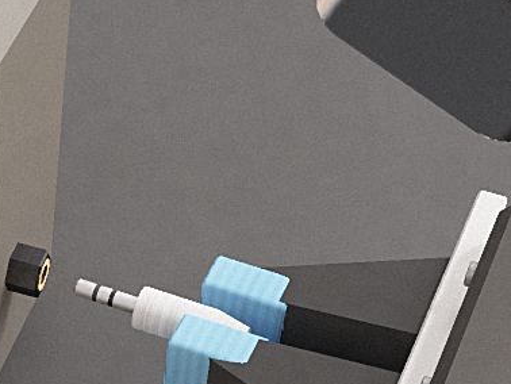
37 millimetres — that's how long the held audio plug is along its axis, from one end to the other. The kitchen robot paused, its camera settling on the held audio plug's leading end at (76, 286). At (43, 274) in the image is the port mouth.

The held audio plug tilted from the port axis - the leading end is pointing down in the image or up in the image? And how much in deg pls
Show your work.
Leading end at (76, 286)
20 mm back along its center line: (167, 316)
If it were straight, that would be at (170, 311)
The difference has a component of 5.3 px down in the image
At about 4.98 px/mm, that's 5.3 / 4.98 = 1.1 mm
Its rear end leans asin(1.1 / 20) = 3° that way, so its leading end points up in the image
So: Up, 3°
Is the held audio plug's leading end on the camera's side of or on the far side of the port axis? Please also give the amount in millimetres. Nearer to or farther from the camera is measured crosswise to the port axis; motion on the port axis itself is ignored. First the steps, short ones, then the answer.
Leading end at (76, 286), port at (43, 274)
Gap along the axis ≈ 6.7 mm
Pushed straight in, it lands at (44, 278)
Its miss has a component of 2.0 px away from the camera
Scale that way ≈ 0.98 px/mm
Offset = 2.0 / 0.98 = 2.0 mm
So: Far side, 2.0 mm
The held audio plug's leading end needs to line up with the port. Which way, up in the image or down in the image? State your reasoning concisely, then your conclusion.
Leading end at (76, 286), port at (43, 274)
Gap along the axis ≈ 6.7 mm
Pushed straight in, it lands at (44, 278)
Its miss has a component of 3.0 px down in the image
Scale that way ≈ 4.9 px/mm
Offset = 3.0 / 4.9 = 0.6 mm
So: Up
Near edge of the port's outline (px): (41, 274)
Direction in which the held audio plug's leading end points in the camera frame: [-0.90, -0.31, 0.29]
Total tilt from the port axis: 6°
